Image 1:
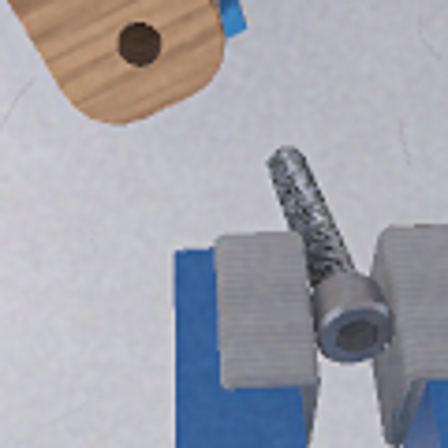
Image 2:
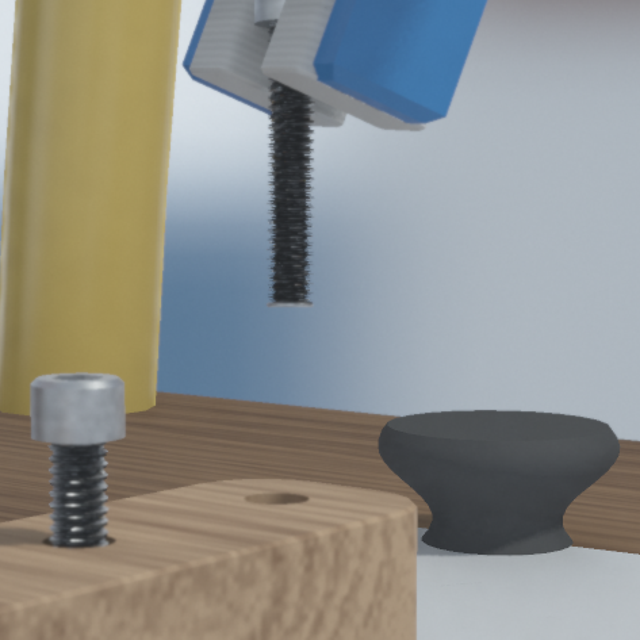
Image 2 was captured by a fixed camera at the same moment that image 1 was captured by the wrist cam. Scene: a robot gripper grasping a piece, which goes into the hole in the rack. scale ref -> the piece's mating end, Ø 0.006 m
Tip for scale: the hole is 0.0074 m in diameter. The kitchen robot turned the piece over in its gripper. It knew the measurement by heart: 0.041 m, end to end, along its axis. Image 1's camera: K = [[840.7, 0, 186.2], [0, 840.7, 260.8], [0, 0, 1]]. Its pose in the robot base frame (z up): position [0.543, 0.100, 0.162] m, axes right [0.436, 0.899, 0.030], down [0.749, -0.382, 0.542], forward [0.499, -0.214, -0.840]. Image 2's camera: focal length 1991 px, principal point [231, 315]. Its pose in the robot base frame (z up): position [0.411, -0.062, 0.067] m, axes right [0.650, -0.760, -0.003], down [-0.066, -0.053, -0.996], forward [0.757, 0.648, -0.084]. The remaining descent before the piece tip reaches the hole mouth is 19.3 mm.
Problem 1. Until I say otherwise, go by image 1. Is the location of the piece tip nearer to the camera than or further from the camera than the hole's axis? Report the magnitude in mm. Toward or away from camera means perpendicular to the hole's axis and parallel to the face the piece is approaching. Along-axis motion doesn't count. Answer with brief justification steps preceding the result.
Image 1: tip at [286, 163], hole at [139, 44]
Image 2: tip at [289, 307], hole at [276, 498]
Let g be the gap along the axis, d the offset away from image 1's camera, and s the offset to the right in image 1
s ≈ 20.1 mm
In image 1 it looks 15.9 mm out along the axis: 0.32 g + 0.92 d - 0.21 s = 15.9
In image 2 it looks 23.5 mm out along the axis: 0.98 g + 0.1 d + 0.15 s = 23.5
Solving: g = 19.4 mm, d = 15.1 mm
=> further, 15.1 mm
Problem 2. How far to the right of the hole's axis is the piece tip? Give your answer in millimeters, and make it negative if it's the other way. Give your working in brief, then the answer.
Tip at [286, 163], hole at [139, 44]
Gap along the axis ≈ 19.3 mm
Pushed straight in, it lands at [271, 112]
Its miss has a component of 121.1 px to the right
Scale that way ≈ 6.01 px/mm
Offset = 121.1 / 6.01 = 20.1 mm
=> +20.1
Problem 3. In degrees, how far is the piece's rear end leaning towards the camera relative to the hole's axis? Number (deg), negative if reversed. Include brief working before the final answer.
If it were straight, the piece would be seen about 27° from end-on
It's seen about 31° from end-on
Its rear end leans 31 - 27 = 4° further from the camera, so its tip points nearer to the camera
=> -4
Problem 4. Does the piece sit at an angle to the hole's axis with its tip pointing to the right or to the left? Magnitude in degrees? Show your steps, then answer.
Tip at [286, 163]
30 mm back along its center line: [334, 280]
If it were straight, that would be at [318, 272]
The difference has a component of 15.7 px to the right
At about 8.25 px/mm, that's 15.7 / 8.25 = 1.9 mm
Its rear end leans asin(1.9 / 30) = 4° that way, so its tip points to the left
=> left, 4 degrees
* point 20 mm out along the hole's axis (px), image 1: [137, 90]
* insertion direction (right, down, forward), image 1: [-0.03, -0.54, 0.84]
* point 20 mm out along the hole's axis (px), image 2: [276, 319]
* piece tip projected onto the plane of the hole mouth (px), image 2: [290, 462]
